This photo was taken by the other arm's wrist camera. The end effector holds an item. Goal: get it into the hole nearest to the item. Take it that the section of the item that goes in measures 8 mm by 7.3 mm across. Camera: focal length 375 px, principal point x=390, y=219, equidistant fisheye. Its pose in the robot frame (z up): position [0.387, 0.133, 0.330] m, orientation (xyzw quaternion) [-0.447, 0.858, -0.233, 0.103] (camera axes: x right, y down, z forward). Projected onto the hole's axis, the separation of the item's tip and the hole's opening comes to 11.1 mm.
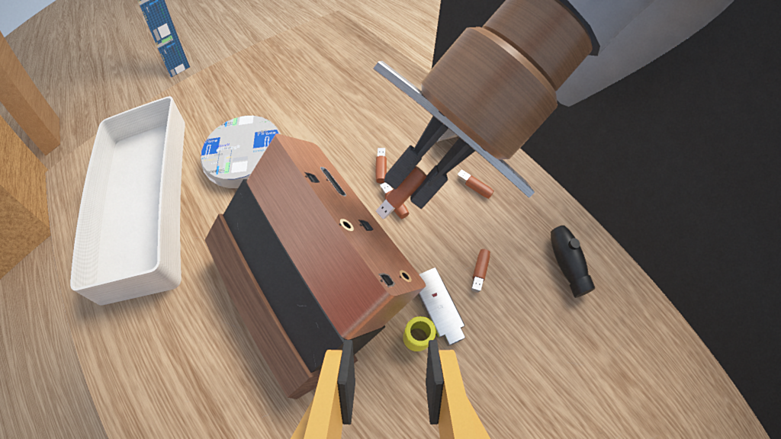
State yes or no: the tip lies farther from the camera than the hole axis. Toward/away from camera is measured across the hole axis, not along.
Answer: yes
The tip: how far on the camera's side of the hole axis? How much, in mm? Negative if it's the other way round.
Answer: -5.6
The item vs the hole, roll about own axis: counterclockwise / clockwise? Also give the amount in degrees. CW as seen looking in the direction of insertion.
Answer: Hard to tell from this view: probably between 3° counterclockwise and 44° counterclockwise. A closer look or another angle would help.
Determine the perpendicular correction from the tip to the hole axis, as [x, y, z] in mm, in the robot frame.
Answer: [0.2, 4.3, 4.6]
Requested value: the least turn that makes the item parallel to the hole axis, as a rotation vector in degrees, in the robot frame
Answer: [-2, 0, 0]
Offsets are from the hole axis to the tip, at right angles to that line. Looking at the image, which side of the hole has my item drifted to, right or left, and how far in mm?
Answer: Right, 3.0 mm
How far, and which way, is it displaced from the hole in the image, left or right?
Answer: 3.0 mm right
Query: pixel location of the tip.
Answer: x=381, y=214
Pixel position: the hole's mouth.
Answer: x=366, y=225
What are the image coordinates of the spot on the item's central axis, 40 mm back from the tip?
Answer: x=418, y=173
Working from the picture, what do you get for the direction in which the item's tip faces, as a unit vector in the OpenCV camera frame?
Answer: [-0.64, 0.69, 0.33]
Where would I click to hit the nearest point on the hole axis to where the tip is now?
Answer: x=376, y=214
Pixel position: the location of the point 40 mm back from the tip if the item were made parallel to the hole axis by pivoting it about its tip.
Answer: x=417, y=173
